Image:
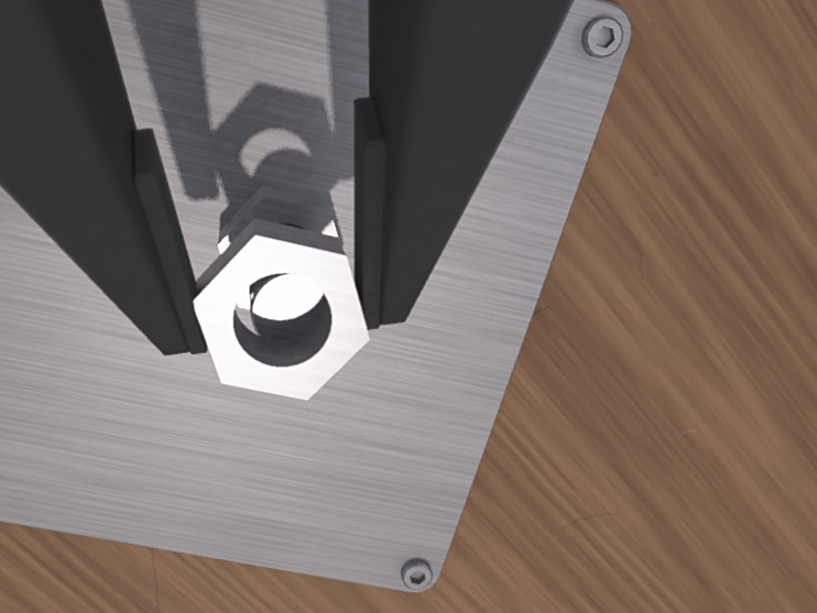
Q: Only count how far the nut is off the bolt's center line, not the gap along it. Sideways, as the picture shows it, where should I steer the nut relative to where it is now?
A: Further right
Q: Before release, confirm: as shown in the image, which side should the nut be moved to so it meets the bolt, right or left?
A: Right
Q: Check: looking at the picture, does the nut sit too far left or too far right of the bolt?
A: Too far left
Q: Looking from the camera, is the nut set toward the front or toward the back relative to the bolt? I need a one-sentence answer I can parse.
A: It is set toward the front.
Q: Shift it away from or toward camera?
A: Away
